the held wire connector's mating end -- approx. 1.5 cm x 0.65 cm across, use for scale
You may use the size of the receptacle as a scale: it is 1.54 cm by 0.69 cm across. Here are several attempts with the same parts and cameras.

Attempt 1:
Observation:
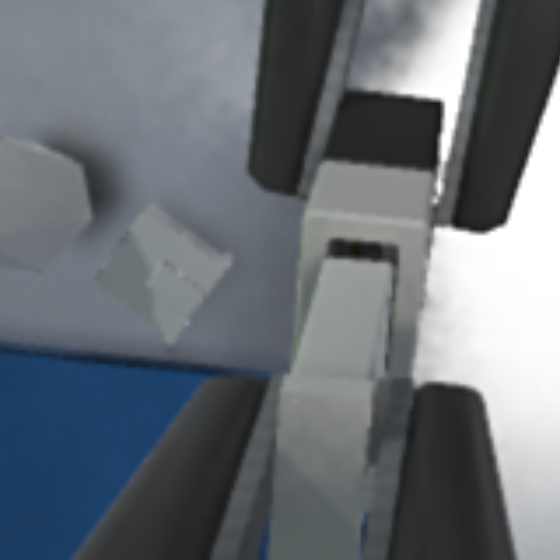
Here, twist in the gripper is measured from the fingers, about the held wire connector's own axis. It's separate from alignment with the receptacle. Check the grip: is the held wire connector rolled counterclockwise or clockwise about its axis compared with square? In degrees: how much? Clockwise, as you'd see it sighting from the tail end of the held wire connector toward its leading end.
3° clockwise
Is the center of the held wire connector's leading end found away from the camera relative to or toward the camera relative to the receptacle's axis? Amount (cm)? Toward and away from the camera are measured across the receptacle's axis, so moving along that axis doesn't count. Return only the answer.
0.0 cm

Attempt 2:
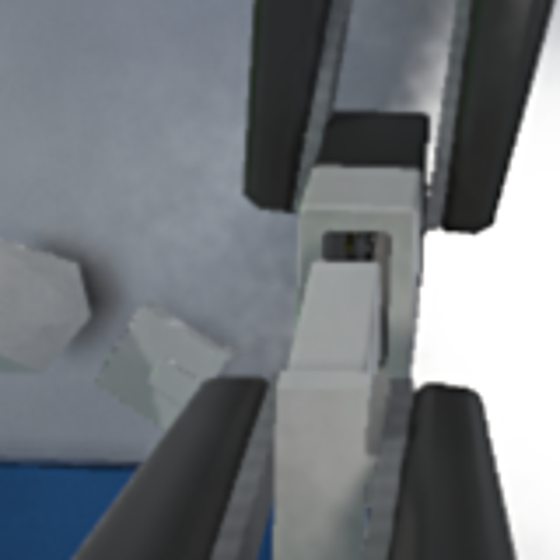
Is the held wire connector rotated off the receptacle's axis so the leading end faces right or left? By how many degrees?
2° left
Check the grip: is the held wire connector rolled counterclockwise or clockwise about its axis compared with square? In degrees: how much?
0°
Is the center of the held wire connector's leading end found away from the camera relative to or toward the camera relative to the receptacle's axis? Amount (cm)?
0.2 cm toward

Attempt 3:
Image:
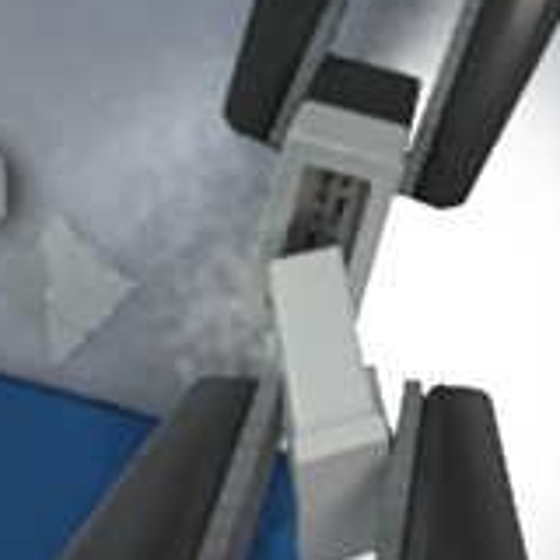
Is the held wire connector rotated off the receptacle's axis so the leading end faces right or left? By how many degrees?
25° left
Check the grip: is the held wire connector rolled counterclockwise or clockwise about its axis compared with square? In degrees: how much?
2° clockwise
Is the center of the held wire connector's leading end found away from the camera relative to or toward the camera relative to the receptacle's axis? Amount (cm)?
0.2 cm away
